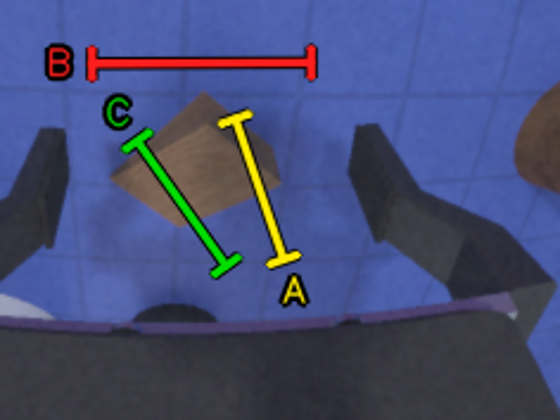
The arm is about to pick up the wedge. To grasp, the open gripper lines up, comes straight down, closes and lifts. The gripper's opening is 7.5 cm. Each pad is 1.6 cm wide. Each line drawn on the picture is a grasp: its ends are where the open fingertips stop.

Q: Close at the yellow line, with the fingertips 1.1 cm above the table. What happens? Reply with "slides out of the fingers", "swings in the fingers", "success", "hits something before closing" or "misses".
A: hits something before closing
